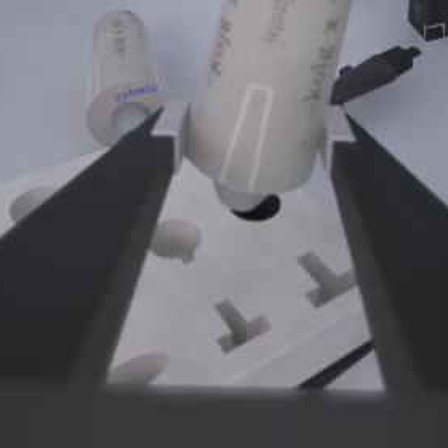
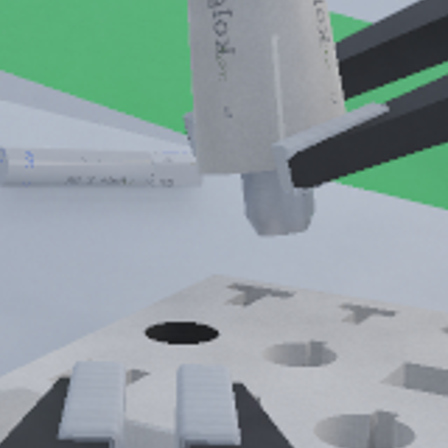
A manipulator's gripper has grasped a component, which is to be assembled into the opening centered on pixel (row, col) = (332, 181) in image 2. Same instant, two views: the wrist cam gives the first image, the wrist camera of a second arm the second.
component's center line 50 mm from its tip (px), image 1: (284, 16)
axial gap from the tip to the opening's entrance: 20.4 mm
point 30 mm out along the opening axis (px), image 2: (184, 190)
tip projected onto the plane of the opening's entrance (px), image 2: (279, 326)
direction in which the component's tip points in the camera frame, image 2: [0.12, 0.98, 0.13]
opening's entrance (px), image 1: (254, 203)
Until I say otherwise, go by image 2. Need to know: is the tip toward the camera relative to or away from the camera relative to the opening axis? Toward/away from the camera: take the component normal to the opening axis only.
away
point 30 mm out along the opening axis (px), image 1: (257, 119)
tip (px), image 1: (237, 197)
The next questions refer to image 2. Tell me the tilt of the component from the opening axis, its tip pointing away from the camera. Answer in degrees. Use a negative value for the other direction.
-8
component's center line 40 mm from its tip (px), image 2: (260, 36)
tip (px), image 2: (282, 232)
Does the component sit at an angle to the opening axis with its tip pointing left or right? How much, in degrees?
right, 8°
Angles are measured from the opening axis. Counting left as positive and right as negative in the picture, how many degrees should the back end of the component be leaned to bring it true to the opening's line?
-8°
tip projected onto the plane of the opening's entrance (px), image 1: (236, 255)
